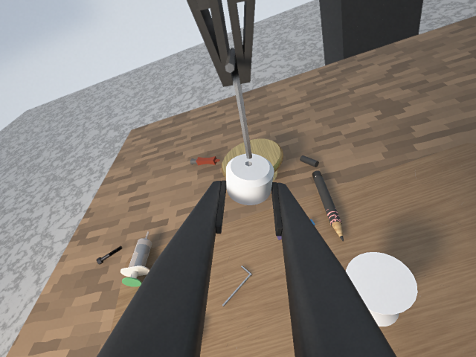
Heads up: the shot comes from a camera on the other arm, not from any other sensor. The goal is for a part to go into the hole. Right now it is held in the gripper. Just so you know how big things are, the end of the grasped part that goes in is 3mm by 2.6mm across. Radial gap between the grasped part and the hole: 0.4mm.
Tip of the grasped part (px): (249, 157)
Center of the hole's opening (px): (248, 163)
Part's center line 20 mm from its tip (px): (243, 120)
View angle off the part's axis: 54.0°
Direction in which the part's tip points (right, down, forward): [0.16, 0.75, 0.65]
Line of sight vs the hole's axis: 47.3°
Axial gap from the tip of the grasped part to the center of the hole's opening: 5.7 mm
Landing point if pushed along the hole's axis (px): (249, 166)
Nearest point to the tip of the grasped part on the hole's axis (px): (249, 155)

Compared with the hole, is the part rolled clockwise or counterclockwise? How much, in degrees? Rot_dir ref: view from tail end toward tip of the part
Can't tell exactly from this view: somewhere between 27.0° clockwise and 30.0° counterclockwise. A closer look or another angle would help.

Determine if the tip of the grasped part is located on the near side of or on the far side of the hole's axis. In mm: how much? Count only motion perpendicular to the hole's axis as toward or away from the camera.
1.8 mm to the near side

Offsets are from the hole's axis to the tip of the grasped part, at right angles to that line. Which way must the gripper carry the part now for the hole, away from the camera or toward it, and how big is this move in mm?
Away from the camera, 1.8 mm.

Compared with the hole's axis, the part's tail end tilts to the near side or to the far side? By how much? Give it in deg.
4.6° to the far side

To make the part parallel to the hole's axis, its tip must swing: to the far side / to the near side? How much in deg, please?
4.6° to the far side
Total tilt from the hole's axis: 11.1°
